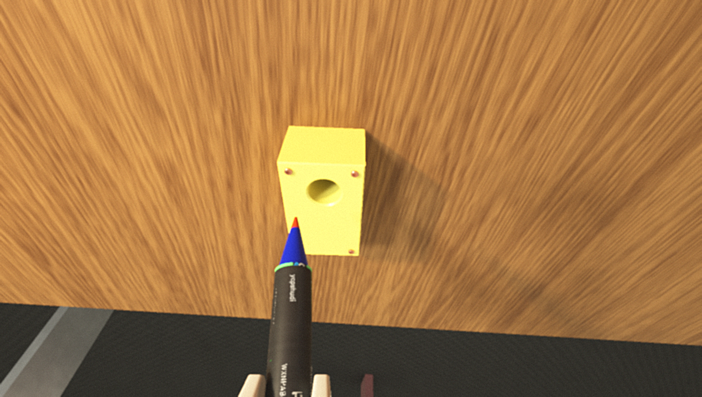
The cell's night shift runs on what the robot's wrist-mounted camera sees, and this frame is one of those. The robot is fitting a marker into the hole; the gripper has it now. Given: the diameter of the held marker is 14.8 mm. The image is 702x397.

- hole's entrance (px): [324, 193]
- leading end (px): [295, 217]
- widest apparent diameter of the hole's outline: 34 px
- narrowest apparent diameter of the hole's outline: 25 px
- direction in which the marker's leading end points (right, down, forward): [-0.10, -0.77, 0.63]
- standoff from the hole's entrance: 0.0350 m
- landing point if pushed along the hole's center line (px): [305, 170]

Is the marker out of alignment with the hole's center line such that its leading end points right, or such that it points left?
left

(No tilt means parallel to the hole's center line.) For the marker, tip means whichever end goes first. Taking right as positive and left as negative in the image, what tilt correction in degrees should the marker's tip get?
7°

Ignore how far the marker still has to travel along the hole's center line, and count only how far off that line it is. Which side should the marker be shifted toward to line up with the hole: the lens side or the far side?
the far side

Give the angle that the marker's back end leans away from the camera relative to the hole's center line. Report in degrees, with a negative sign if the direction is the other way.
7

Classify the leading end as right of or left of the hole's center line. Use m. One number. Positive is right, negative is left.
-0.0122

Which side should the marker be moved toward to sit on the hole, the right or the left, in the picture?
right
